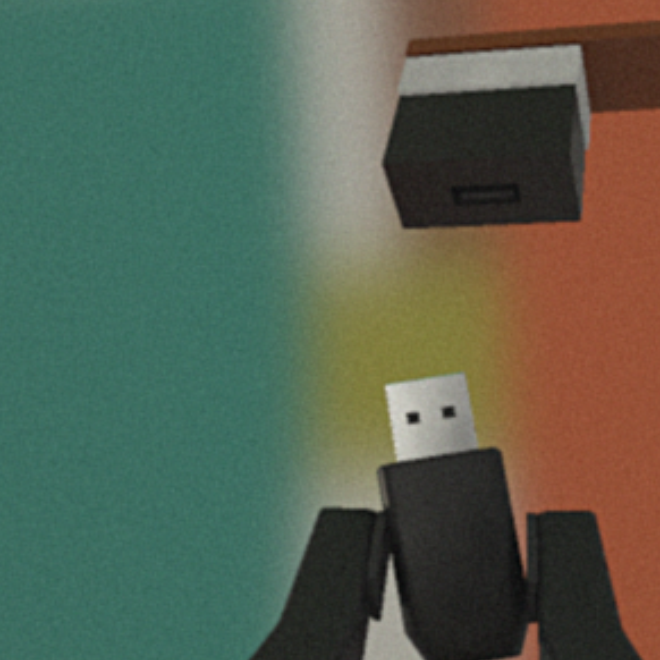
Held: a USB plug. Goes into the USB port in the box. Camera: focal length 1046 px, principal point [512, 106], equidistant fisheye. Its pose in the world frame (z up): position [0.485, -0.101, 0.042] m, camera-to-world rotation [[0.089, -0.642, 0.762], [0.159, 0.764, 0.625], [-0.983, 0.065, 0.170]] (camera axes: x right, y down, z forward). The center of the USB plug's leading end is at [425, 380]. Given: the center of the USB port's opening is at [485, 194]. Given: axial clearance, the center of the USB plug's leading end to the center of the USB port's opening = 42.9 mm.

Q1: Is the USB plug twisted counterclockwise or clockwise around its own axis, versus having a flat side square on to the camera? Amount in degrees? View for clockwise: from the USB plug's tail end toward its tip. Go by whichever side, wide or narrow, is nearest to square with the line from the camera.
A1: counterclockwise, 1 degree
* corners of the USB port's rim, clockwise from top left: [448, 186], [517, 182], [522, 203], [454, 206]
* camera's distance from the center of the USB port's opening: 18.8 cm
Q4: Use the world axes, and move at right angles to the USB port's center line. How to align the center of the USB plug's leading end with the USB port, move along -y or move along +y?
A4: +y
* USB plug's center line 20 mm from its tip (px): [447, 510]
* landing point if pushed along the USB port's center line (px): [460, 182]
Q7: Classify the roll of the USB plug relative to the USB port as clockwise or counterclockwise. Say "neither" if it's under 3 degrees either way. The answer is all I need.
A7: clockwise
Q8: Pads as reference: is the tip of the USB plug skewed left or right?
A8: left
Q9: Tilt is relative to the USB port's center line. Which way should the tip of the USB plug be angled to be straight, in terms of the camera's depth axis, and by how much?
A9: Away from the camera, 25°
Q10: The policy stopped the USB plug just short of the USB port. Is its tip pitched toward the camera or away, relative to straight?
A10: Its tip is pitched toward the camera.
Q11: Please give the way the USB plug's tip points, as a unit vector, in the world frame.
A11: [0.86, -0.47, 0.19]
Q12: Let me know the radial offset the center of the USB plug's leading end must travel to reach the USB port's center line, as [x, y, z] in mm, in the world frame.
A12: [0.0, 3.3, -4.0]
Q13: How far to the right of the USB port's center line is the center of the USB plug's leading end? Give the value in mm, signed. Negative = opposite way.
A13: -5
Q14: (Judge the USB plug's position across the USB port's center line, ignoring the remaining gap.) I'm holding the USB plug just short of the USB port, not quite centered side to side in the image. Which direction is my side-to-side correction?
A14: Rightward.
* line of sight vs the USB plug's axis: 81 degrees
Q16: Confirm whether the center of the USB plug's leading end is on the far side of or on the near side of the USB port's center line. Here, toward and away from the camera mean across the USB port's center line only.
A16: near side
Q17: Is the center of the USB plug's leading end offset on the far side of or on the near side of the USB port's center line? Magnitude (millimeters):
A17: near side, 2 mm
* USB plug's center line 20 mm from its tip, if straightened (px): [405, 495]
